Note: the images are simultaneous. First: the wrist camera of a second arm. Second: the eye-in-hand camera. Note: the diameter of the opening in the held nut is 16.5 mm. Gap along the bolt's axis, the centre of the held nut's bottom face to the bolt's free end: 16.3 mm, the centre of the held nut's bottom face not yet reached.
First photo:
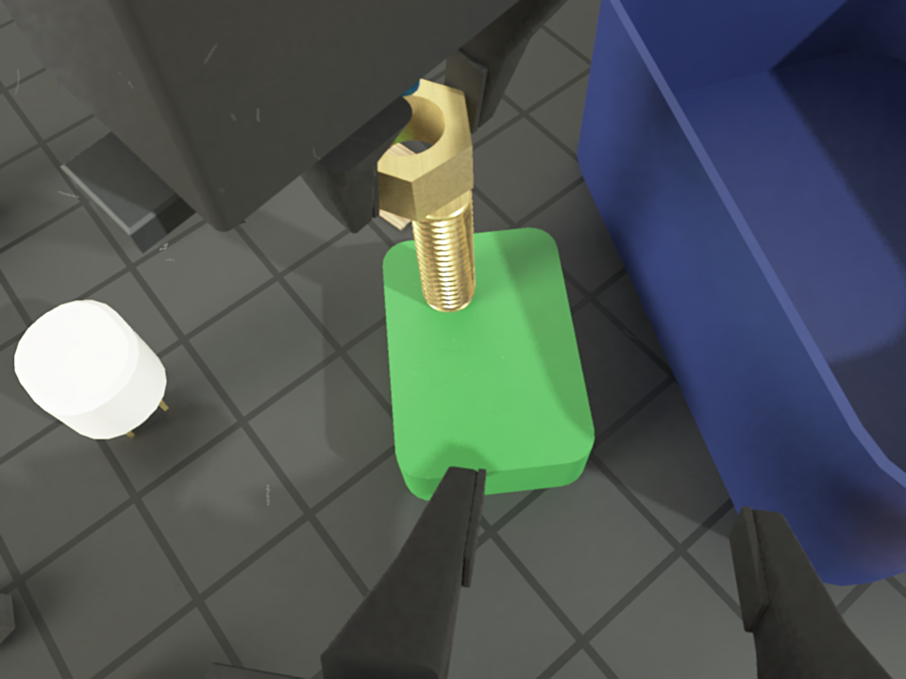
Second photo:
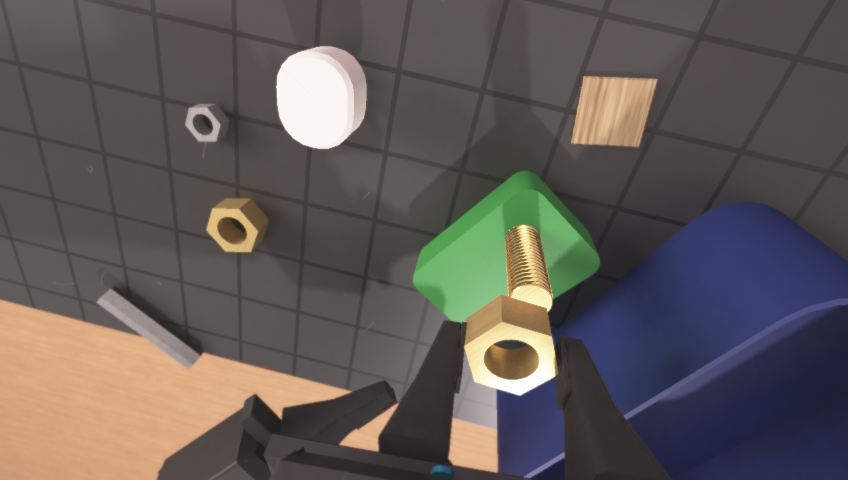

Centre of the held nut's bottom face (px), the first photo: (411, 168)
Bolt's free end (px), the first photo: (439, 192)
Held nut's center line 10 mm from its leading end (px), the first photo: (407, 137)
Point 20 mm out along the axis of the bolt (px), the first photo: (433, 135)
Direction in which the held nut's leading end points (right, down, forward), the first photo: [0.05, 0.45, 0.89]
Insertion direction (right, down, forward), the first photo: [0.05, 0.45, 0.89]
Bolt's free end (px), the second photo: (530, 302)
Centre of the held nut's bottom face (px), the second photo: (509, 330)
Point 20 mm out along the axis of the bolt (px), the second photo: (535, 340)
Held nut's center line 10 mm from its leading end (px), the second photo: (510, 351)
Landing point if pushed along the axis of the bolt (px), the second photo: (508, 300)
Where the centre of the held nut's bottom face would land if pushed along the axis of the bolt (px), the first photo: (418, 213)
